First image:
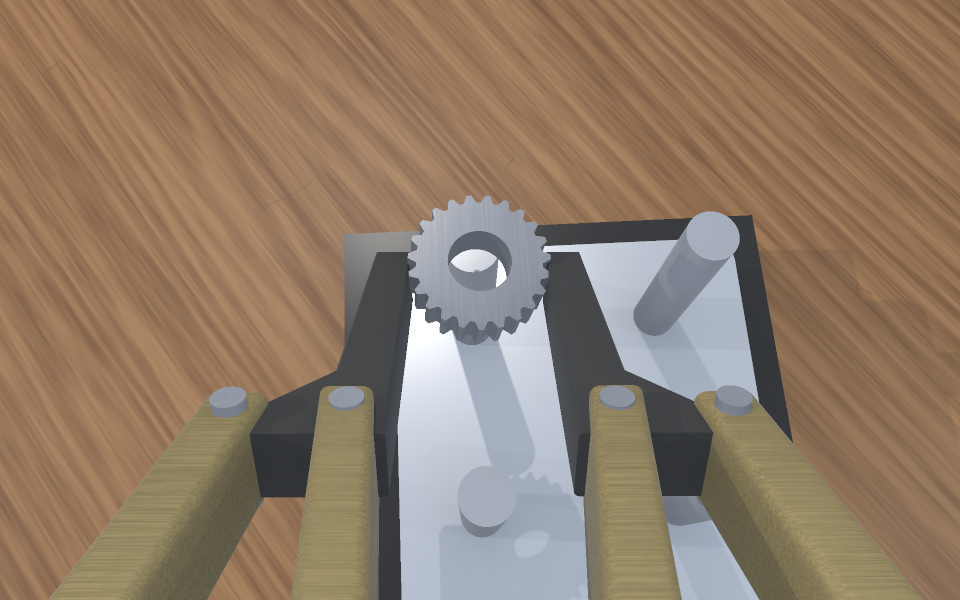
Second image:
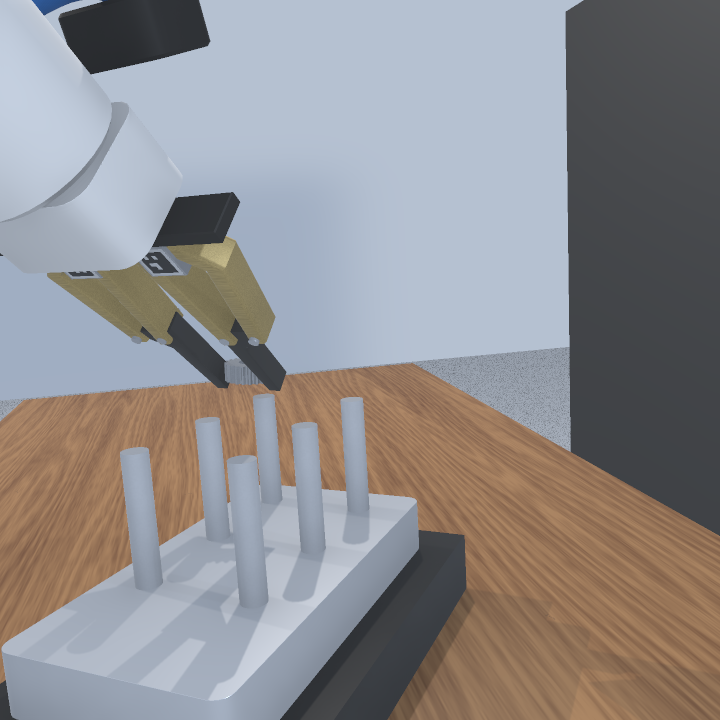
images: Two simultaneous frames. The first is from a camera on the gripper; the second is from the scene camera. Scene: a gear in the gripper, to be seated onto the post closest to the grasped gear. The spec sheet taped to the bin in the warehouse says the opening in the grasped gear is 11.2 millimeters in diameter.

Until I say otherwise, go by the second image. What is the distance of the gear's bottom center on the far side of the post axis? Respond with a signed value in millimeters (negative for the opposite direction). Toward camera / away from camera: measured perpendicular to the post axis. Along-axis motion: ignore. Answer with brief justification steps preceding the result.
The second image: bottom at (250, 379), post at (263, 396)
The first image: bottom at (476, 277), post at (472, 247)
Let g be the gap along the axis, d the offset away from the second image's camera, and s the offset to the right in the second image
s ≈ -5.6 mm
In the second image it looks 8.8 mm out along the axis: 0.98 g + 0.2 d = 8.8
In the first image it looks -5.6 mm out along the axis: 0.38 g + 0.75 d + 0.54 s = -5.6
Solving: g = 10.8 mm, d = -8.9 mm
Answer: -8.9

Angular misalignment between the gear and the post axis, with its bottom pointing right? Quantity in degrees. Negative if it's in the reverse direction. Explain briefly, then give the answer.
Bottom at (250, 379)
10 mm back along its center line: (250, 359)
If it were straight, that would be at (249, 359)
The difference has a component of 1.0 px right
At about 2.06 px/mm, that's 1.0 / 2.06 = 0.5 mm
Its upper end leans asin(0.5 / 10) = 3° that way, so its bottom points left
Answer: -3

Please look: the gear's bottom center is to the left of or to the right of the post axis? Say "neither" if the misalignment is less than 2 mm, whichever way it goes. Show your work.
Bottom at (250, 379), post at (263, 396)
Gap along the axis ≈ 10.9 mm
Pushed straight on, it lands at (252, 400)
Its miss has a component of 11.2 px left
Scale that way ≈ 2.02 px/mm
Offset = 11.2 / 2.02 = 5.5 mm
Answer: Left
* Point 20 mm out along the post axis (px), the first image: (473, 204)
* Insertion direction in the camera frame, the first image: [-0.01, 0.32, 0.95]
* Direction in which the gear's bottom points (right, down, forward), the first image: [-0.08, 0.31, 0.95]
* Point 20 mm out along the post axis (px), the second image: (260, 357)
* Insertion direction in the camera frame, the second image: [0.06, 0.98, 0.17]
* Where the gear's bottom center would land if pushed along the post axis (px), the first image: (475, 296)
